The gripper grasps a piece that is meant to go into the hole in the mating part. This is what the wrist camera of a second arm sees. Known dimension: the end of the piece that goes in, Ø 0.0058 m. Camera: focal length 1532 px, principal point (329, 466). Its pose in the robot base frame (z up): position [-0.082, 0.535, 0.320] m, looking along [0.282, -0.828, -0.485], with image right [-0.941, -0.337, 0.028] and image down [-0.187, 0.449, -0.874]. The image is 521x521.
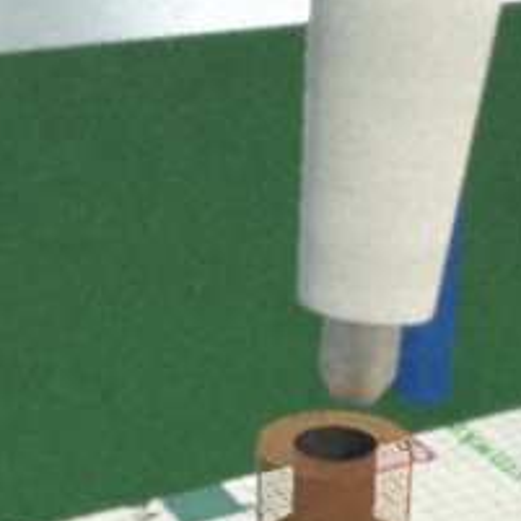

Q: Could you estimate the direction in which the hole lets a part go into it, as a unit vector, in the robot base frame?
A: [-0.02, 0.04, -1.00]
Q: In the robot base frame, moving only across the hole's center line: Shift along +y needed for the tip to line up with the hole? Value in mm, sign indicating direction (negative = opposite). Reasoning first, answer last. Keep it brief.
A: Move right ≈ -1.3 mm, along [-0.95, -0.31, 0.00]
Move to the far side ≈ -0.3 mm, along [0.31, -0.95, -0.04]
y: -1.3 × -0.31 + -0.3 × -0.95 = 0.7 mm
=> 0.7
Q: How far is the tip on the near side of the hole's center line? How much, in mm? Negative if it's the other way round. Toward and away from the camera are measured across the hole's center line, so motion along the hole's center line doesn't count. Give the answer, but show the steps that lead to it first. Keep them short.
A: Tip at (354, 392), hole at (335, 443)
Gap along the axis ≈ 4.3 mm
Pushed straight in, it lands at (352, 442)
Its miss has a component of 1.4 px to the far side
Scale that way ≈ 5.51 px/mm
Offset = 1.4 / 5.51 = 0.3 mm
=> -0.3
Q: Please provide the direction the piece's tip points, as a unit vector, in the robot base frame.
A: [0.08, 0.00, -1.00]
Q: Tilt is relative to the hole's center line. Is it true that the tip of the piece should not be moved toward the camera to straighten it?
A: No
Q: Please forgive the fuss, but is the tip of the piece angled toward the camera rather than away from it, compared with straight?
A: No
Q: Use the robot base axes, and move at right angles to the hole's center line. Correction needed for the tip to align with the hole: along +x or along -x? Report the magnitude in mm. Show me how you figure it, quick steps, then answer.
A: Move right ≈ -1.3 mm, along [-0.95, -0.31, 0.00]
Move to the far side ≈ -0.3 mm, along [0.31, -0.95, -0.04]
x: -1.3 × -0.95 + -0.3 × 0.31 = 1.1 mm
=> +x, 1.1 mm
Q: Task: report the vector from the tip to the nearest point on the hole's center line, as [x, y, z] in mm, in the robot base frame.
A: [1.2, 0.7, 0.0]
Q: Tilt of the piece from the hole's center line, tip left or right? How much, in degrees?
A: left, 4 deg
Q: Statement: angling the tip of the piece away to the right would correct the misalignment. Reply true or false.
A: true
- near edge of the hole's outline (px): (334, 462)
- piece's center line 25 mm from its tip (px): (394, 72)
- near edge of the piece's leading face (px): (353, 403)
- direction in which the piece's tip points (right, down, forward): [-0.10, 0.86, 0.50]
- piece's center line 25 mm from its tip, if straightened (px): (366, 64)
